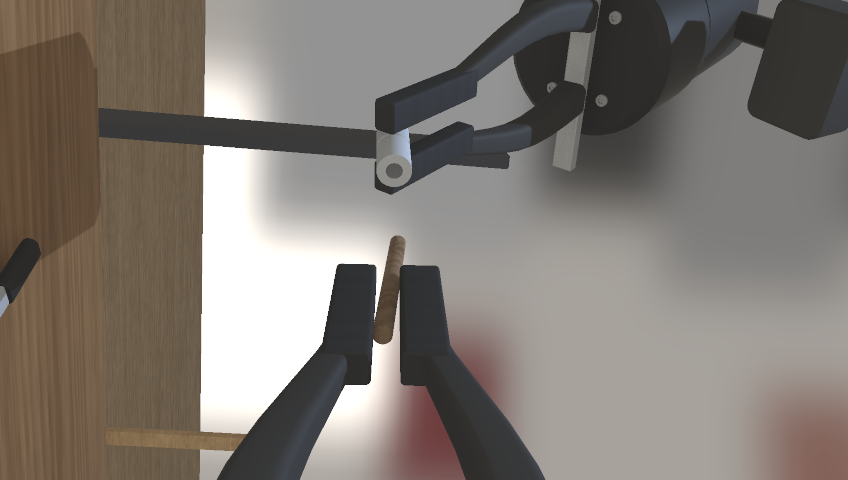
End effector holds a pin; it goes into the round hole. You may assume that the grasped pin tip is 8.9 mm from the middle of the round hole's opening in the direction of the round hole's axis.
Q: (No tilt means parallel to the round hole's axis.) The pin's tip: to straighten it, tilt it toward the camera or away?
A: Toward, by 10°.
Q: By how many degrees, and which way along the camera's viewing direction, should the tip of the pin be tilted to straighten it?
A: 10° toward the camera
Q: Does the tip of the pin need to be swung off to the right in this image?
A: No.
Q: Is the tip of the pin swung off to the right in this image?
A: Yes.
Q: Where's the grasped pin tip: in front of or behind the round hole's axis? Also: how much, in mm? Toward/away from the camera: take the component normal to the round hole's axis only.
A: Behind, 17.3 mm
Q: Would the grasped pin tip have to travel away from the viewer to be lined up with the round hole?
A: No
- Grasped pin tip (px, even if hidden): (398, 242)
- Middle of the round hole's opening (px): (394, 171)
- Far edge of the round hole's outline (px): (394, 178)
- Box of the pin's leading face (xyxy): [392, 236, 403, 247]
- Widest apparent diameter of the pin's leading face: 12 px
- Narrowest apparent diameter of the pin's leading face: 11 px
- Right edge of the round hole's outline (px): (402, 170)
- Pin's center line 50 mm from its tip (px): (384, 322)
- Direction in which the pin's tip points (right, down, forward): [0.03, -0.34, 0.94]
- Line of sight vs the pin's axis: 21 deg
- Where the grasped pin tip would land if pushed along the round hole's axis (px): (397, 226)
